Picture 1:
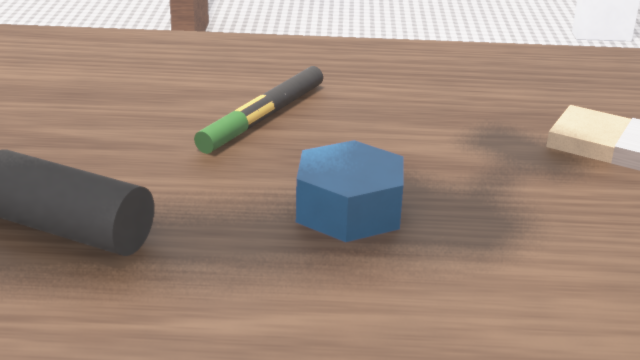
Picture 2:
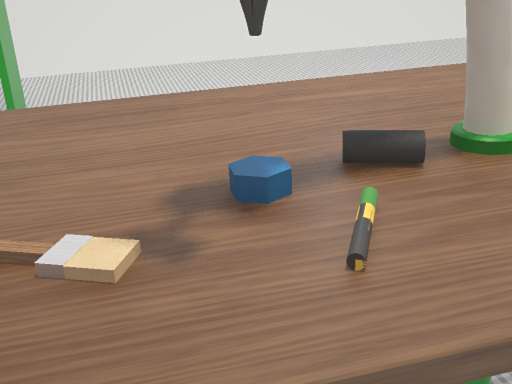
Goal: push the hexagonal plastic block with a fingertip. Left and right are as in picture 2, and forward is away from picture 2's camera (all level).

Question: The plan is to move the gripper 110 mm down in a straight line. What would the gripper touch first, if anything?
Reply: Nothing
